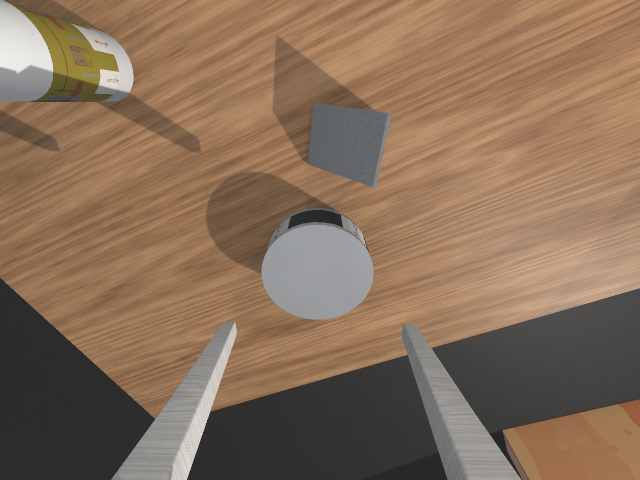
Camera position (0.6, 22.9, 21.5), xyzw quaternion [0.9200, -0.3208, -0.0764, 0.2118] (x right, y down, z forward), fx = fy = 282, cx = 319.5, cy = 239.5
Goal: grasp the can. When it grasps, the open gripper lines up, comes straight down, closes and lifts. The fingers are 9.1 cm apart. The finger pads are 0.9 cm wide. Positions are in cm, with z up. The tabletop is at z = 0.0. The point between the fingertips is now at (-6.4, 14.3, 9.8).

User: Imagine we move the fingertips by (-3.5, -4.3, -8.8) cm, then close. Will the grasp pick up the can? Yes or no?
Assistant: No
